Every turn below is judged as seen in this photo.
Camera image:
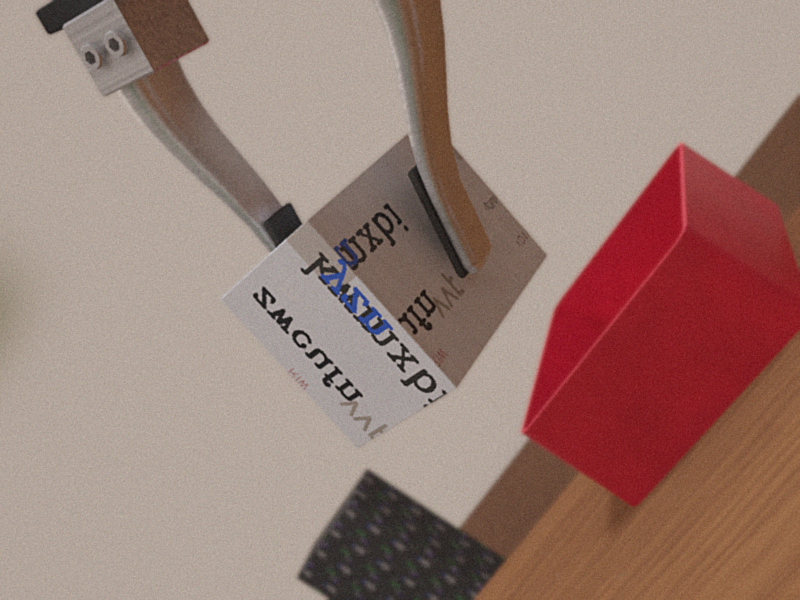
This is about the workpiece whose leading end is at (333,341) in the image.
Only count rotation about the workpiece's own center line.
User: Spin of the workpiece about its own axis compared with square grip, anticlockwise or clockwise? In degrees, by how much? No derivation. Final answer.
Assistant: Anticlockwise, 18°
